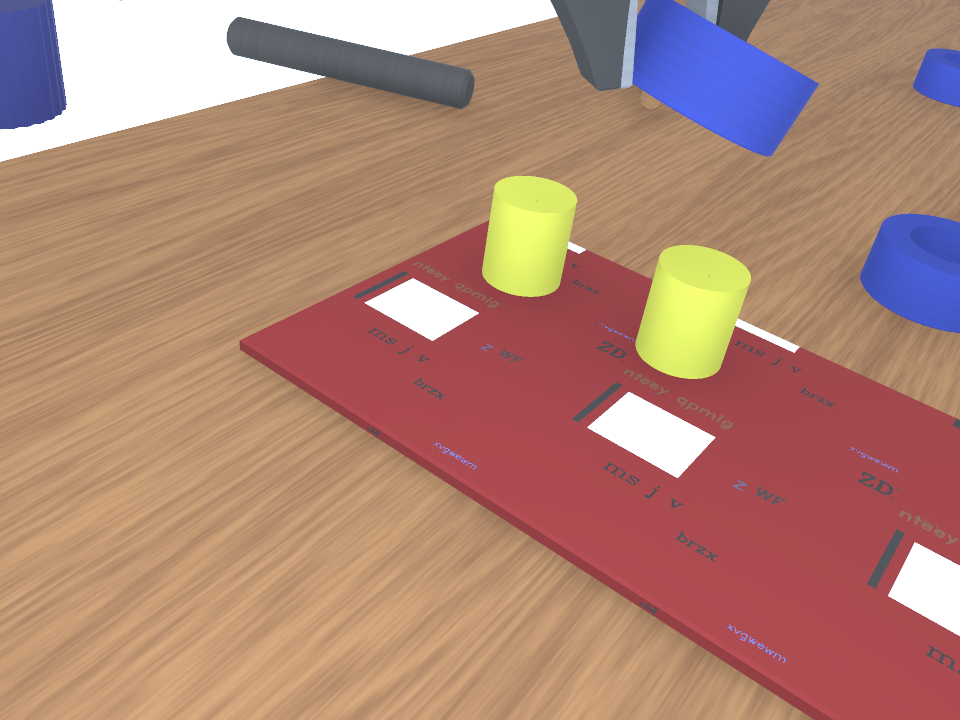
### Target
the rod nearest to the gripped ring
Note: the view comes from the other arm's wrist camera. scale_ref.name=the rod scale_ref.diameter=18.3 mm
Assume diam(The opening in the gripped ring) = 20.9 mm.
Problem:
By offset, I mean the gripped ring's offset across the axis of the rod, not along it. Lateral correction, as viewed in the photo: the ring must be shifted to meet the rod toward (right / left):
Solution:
Right

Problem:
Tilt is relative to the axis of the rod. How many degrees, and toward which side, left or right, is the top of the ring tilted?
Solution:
16.4 degrees, right

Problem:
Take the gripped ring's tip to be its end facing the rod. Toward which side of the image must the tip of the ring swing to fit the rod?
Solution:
Right

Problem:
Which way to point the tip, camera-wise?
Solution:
Away from the camera.

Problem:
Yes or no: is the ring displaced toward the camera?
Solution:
No
